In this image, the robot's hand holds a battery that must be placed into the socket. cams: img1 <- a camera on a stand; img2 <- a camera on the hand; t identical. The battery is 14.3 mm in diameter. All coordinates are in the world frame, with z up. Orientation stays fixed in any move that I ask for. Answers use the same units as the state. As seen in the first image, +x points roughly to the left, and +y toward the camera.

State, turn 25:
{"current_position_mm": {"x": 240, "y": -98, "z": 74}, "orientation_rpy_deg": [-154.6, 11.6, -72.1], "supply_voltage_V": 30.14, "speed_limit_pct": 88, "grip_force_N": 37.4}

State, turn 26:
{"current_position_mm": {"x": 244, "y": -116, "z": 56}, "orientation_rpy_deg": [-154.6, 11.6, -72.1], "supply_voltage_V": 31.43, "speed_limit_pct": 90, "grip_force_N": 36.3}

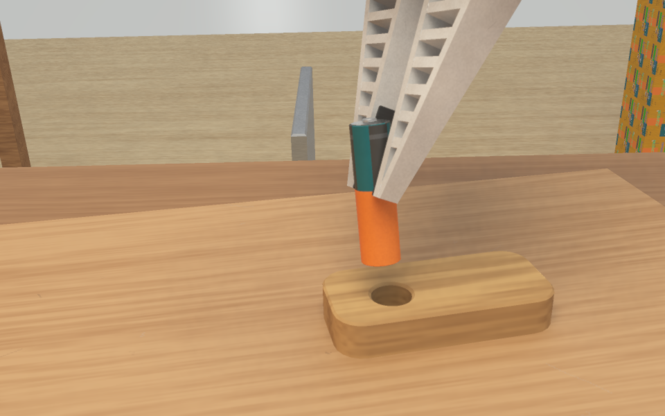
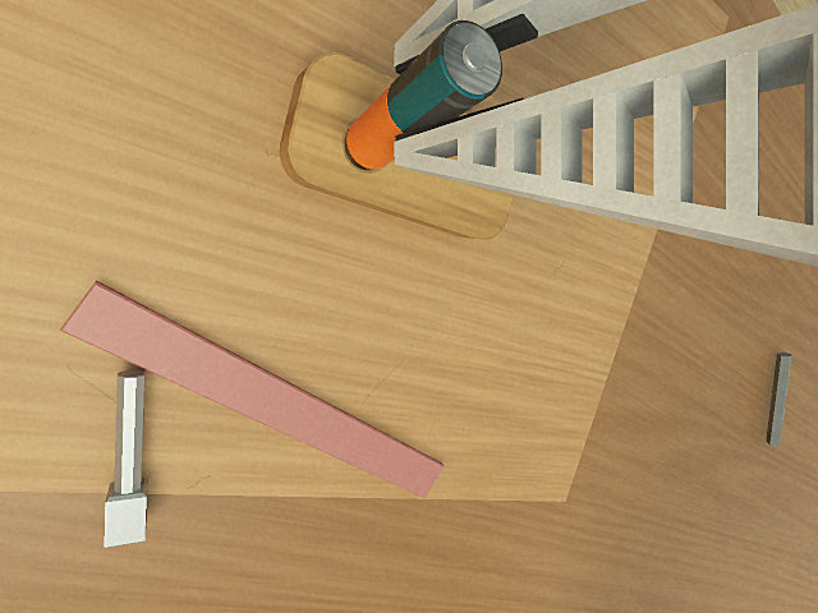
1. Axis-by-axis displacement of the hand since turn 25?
{"x": 4, "y": -18, "z": -18}
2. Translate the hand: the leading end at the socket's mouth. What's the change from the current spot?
{"x": -5, "y": -4, "z": -16}
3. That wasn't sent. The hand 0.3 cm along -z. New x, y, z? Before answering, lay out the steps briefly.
Now at {"x": 244, "y": -116, "z": 56}
Move by {"x": 0, "y": 0, "z": -3}
x: 244 + 0 = 244
y: -116 + 0 = -116
z: 56 - 3 = 53
Answer: {"x": 244, "y": -116, "z": 53}
